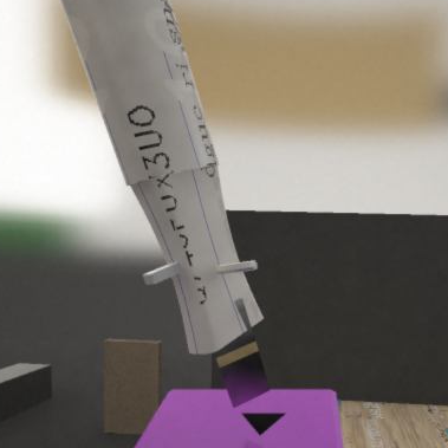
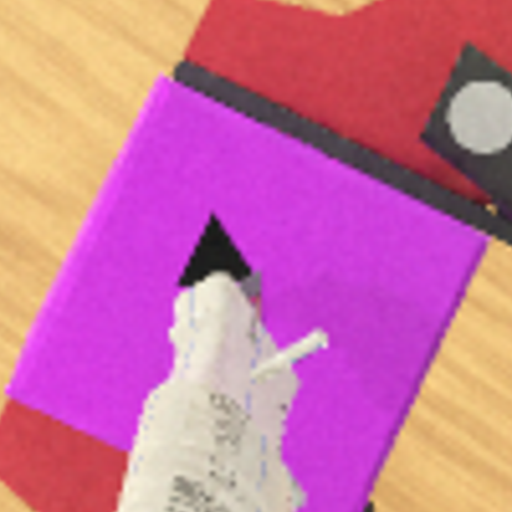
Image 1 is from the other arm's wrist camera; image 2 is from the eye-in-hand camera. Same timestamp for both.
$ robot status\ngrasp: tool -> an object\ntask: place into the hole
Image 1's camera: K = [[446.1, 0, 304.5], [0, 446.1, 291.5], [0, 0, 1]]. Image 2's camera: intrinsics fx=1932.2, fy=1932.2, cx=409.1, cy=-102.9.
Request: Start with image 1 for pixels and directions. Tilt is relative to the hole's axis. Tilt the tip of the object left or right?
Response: Left

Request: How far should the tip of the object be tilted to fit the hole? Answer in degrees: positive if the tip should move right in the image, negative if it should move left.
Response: -14°

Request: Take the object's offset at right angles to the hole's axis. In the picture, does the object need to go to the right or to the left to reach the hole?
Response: It needs to go to the right.

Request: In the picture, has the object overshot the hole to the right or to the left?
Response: It has overshot to the left.

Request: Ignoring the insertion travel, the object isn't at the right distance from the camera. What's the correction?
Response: Move it farther from the camera.

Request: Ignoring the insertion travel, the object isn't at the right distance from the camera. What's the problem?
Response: It's too close to the camera.

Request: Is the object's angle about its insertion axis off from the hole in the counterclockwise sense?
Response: No.

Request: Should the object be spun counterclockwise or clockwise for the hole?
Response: Counterclockwise

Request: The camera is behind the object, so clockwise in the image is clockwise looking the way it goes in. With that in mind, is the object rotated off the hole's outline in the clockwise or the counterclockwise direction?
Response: It's rotated off in the clockwise direction.
